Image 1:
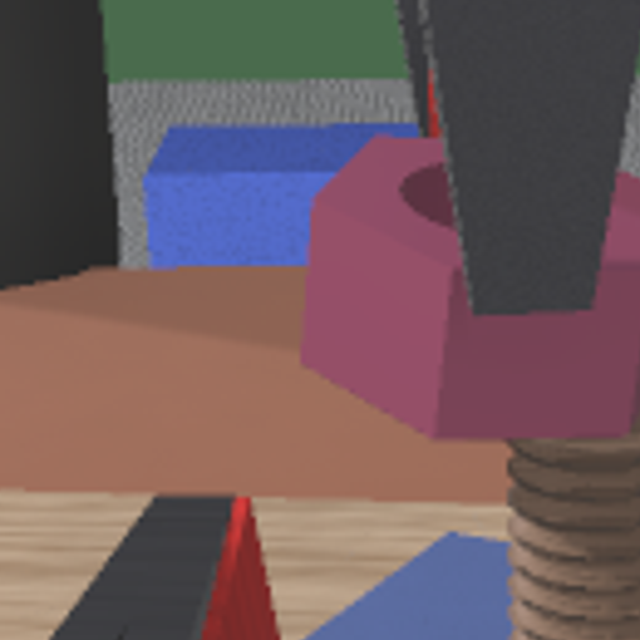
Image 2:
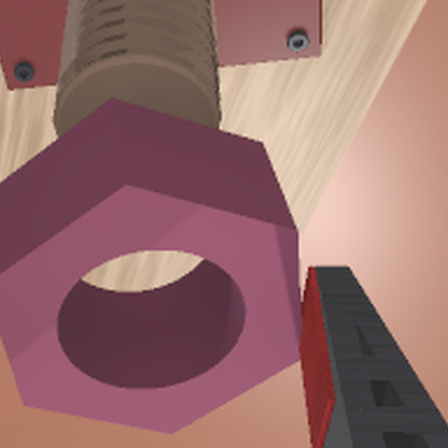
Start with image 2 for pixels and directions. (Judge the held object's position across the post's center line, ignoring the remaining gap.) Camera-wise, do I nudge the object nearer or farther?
nearer
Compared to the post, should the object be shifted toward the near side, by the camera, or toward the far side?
Toward the near side, 13.6 mm.
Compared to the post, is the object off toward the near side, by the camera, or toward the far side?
Toward the far side, 13.6 mm.
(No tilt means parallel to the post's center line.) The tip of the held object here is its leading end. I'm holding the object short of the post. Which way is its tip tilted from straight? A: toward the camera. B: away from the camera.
B
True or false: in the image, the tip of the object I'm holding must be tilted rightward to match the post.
True
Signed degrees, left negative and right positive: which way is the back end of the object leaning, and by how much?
+7°
